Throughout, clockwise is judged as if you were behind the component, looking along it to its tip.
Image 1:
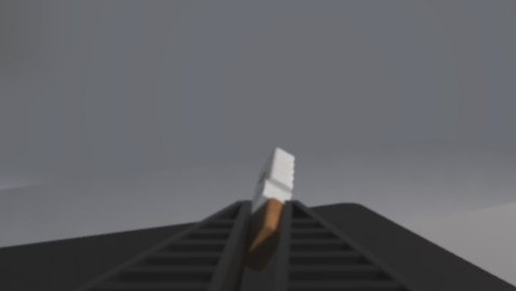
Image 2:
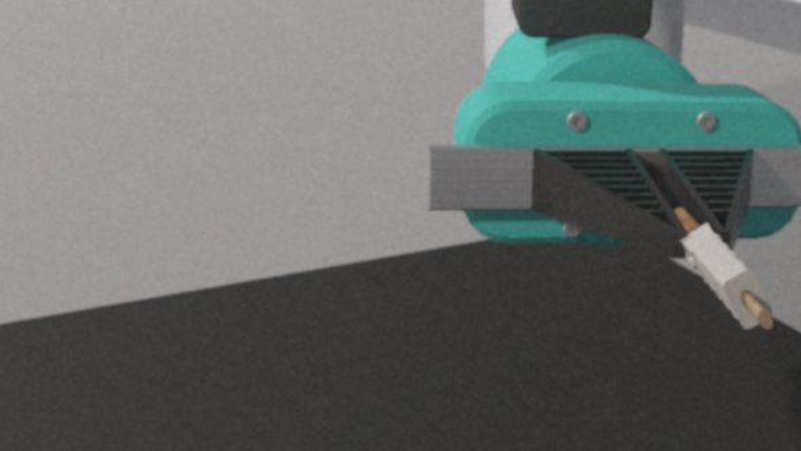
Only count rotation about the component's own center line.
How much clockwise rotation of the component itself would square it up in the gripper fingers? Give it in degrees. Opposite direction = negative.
-30
